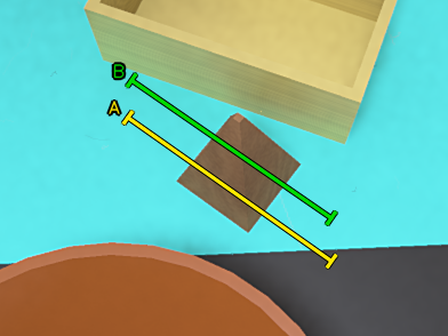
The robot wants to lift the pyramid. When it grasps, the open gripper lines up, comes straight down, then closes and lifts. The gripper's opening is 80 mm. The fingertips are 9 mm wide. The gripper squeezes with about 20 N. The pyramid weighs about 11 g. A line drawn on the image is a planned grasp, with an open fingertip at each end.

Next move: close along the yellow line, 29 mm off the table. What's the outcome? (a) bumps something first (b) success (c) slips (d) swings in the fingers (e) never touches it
e
